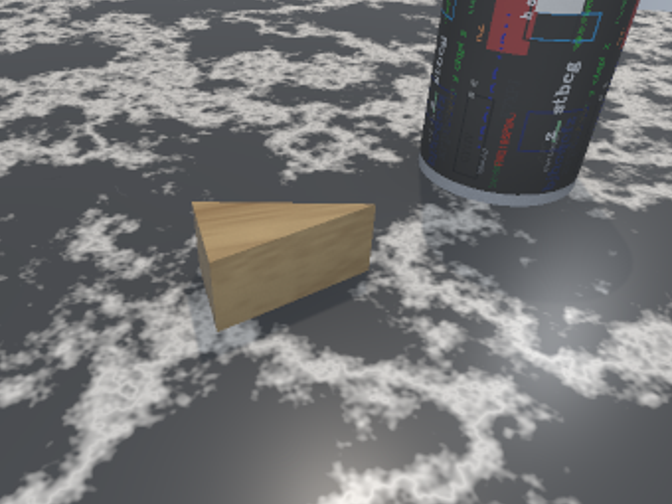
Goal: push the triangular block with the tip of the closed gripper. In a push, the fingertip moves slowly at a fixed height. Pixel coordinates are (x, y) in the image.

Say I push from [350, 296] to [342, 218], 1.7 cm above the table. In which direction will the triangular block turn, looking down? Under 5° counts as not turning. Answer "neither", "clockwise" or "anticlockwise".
anticlockwise
